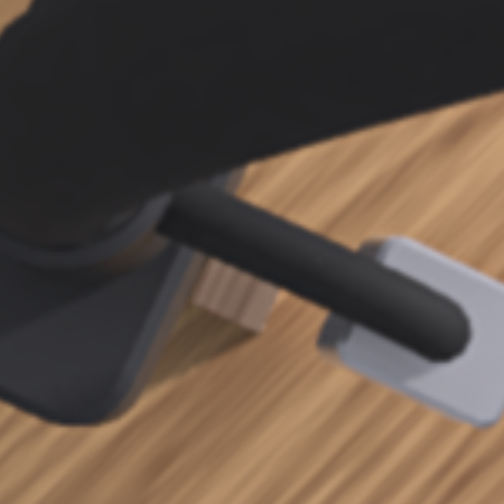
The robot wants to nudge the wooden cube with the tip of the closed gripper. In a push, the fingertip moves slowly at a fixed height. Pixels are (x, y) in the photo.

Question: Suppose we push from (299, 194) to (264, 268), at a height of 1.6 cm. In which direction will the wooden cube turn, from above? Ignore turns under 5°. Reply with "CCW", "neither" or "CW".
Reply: CW
